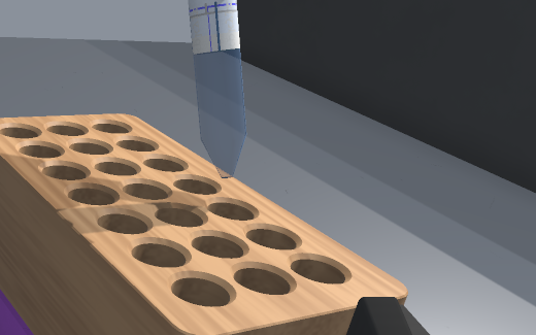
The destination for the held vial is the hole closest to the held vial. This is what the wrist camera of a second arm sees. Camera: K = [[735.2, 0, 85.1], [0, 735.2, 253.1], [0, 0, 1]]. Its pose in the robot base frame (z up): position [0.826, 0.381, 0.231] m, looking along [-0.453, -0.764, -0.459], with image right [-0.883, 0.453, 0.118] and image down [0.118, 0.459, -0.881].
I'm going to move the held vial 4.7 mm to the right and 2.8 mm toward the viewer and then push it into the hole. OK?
Not yet. Swing the held vial's tail end 17.1° to the right and 11.7° toward the viewer, pivoting on its tip. Then make that move, and slide it straight in.
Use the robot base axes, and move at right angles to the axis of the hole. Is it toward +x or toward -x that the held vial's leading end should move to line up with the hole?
-x
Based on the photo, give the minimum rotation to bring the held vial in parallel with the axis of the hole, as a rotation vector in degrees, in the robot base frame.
[-20, -5, 0]
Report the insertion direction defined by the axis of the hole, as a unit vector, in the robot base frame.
[0.00, 0.00, -1.00]
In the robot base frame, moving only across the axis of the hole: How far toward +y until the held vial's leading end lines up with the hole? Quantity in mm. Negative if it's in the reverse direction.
+5.3
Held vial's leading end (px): (226, 177)
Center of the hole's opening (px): (231, 208)
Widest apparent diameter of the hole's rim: 48 px
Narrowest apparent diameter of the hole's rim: 18 px
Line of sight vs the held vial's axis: 82.5°
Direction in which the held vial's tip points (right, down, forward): [0.12, 0.97, 0.21]
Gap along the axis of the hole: 12.4 mm
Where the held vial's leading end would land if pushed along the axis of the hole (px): (221, 203)
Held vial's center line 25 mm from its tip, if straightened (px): (239, 121)
